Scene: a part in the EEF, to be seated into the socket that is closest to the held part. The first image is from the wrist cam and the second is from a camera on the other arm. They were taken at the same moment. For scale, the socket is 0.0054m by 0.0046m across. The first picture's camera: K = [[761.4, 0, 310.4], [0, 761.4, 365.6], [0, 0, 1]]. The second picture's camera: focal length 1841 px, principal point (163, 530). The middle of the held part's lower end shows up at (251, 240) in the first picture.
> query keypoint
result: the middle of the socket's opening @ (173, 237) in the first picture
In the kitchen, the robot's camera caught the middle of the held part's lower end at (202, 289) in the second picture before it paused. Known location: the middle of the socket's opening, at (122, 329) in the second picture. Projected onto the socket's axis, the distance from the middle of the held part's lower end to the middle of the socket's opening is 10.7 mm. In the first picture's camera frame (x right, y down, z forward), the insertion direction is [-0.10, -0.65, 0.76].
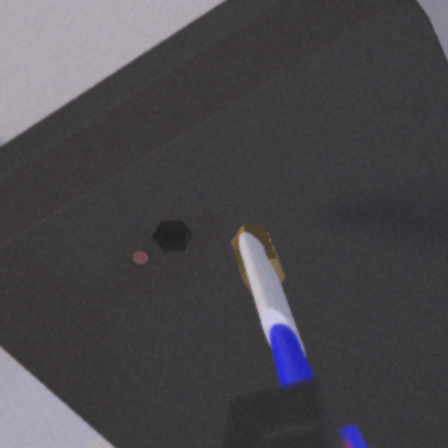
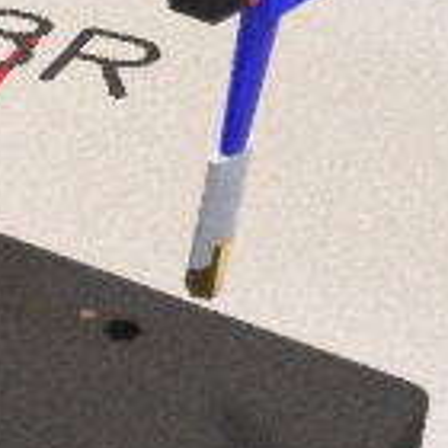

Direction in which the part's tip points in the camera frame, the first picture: [-0.21, -0.59, 0.78]
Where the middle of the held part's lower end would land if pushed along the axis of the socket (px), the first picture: (247, 196)
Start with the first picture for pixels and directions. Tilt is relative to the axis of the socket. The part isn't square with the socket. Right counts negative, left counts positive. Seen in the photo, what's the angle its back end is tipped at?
-6°
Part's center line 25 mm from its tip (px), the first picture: (292, 366)
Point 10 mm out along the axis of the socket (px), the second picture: (124, 265)
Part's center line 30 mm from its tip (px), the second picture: (247, 80)
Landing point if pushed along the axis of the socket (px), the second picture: (197, 358)
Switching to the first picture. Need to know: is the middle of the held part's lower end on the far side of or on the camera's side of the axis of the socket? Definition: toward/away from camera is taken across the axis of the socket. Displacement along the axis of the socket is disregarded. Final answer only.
Camera's side
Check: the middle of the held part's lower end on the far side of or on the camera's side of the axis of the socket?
Camera's side
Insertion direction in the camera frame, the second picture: [-0.05, 0.75, 0.66]
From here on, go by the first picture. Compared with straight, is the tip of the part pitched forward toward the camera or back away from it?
The tip is pitched back away from the camera.
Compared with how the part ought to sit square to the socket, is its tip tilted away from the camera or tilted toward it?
Away from the camera
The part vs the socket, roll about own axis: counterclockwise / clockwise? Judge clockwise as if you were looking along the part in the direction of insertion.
Clockwise
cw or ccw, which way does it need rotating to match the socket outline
ccw
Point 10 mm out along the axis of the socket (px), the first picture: (170, 279)
